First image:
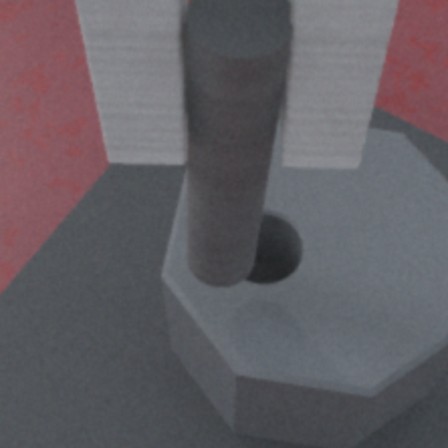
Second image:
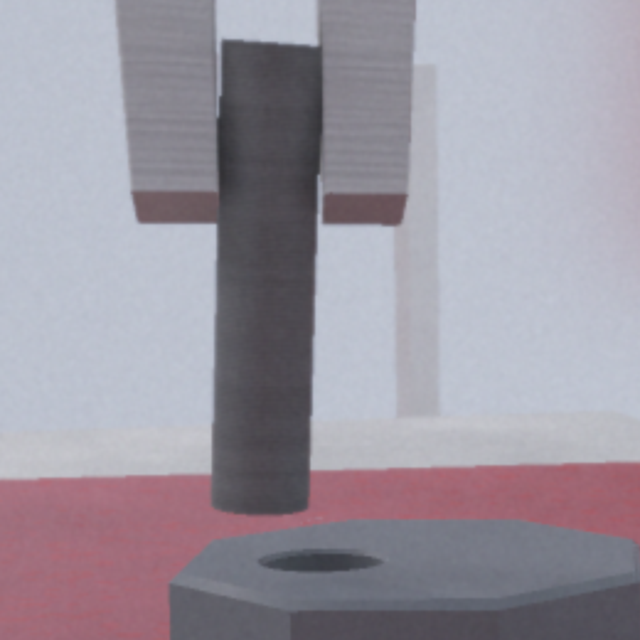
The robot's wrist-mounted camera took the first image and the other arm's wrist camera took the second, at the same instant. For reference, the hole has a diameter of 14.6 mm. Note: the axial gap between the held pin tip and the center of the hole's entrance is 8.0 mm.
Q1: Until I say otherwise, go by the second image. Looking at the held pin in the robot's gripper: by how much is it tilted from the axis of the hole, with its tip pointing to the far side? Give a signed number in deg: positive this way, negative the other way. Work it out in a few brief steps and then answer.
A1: If it were straight, the held pin would be seen about 81° from end-on
It's seen about 78° from end-on
Its upper end leans 81 - 78 = 3° to the near side, so its tip points to the far side
So: 3

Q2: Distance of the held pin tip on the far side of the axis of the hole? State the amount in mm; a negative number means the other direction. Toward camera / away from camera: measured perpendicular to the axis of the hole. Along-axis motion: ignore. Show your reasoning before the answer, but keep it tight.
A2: The second image: tip at (260, 505), hole at (323, 559)
The first image: tip at (220, 257), hole at (262, 246)
Let g be the gap along the axis, d the offset away from the second image's camera, and s the offset to the right in the second image
s ≈ -7.3 mm
In the second image it looks 6.6 mm out along the axis: 0.98 g + 0.18 d = 6.6
In the first image it looks -2.3 mm out along the axis: 0.52 g + 0.85 d + 0.05 s = -2.3
Solving: g = 8.1 mm, d = -7.2 mm
So: -7.2

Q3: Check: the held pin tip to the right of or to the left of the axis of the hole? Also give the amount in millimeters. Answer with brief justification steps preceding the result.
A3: Tip at (260, 505), hole at (323, 559)
Gap along the axis ≈ 8.0 mm
Pushed straight in, it lands at (261, 572)
Its miss has a component of 62.5 px left
Scale that way ≈ 8.54 px/mm
Offset = 62.5 / 8.54 = 7.3 mm
So: left, 7.3 mm
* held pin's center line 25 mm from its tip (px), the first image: (227, 172)
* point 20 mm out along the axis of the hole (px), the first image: (268, 180)
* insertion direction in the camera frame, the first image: [-0.03, 0.38, 0.92]
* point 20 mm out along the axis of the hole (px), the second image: (321, 397)
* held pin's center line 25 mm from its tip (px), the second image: (265, 295)
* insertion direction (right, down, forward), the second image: [-0.02, 0.99, 0.14]
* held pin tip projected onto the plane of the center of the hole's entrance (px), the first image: (220, 280)
